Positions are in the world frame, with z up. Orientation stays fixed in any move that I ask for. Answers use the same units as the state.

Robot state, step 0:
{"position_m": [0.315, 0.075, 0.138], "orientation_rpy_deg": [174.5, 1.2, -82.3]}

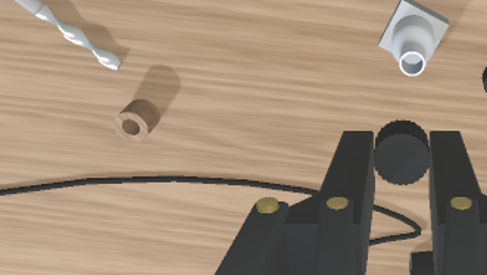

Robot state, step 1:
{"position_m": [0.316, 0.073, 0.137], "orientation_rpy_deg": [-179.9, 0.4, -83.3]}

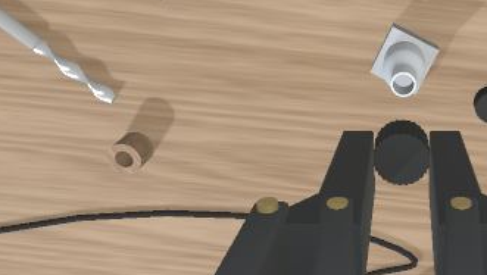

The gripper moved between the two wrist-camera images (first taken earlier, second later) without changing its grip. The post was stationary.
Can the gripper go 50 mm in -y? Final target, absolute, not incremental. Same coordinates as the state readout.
[0.316, 0.023, 0.137]

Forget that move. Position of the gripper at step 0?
[0.315, 0.075, 0.138]

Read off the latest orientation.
[-179.9, 0.4, -83.3]
